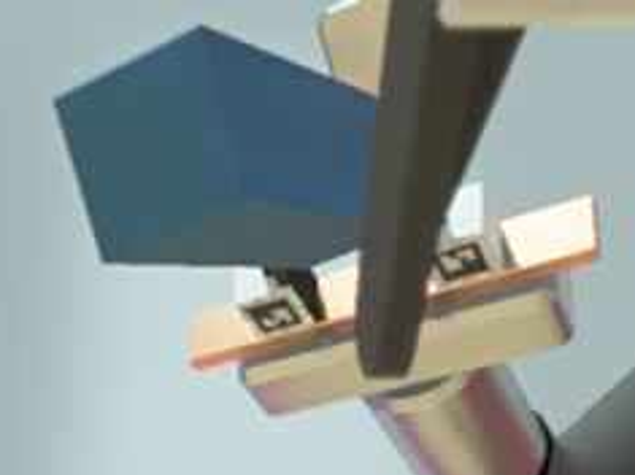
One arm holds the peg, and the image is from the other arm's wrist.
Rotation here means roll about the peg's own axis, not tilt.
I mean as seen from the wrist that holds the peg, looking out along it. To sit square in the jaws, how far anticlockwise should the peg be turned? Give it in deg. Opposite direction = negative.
3.9

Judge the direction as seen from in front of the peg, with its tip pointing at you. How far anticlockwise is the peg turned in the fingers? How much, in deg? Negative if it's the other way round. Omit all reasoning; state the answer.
3.9

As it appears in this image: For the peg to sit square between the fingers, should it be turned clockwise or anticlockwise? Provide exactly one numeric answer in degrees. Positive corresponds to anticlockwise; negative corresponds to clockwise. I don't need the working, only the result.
-3.9

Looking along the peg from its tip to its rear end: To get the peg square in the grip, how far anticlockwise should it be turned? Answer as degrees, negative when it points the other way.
-3.9
